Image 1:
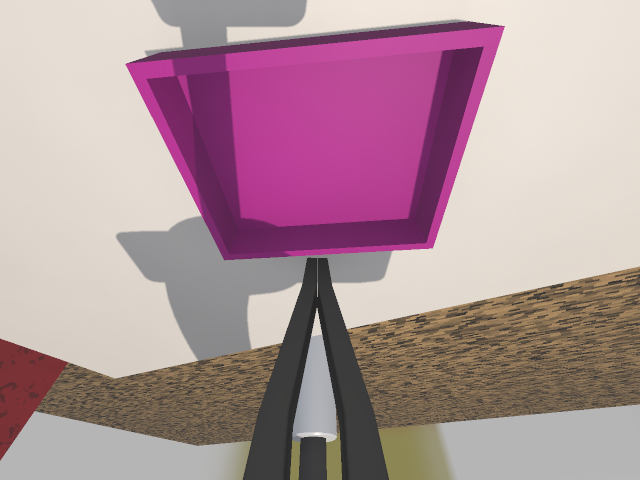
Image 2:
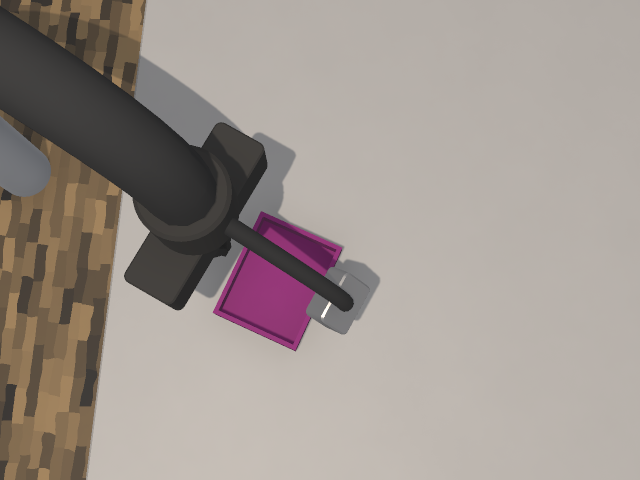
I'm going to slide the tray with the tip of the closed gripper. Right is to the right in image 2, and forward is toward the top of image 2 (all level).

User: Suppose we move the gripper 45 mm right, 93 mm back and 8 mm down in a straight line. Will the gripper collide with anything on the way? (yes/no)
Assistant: yes
